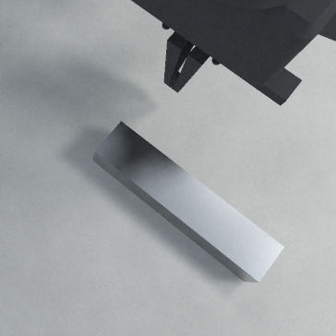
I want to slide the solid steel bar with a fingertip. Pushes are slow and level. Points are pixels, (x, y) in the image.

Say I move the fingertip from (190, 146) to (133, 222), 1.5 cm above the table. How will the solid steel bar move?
It slides, and turns counterclockwise by about 40° (seen from above).
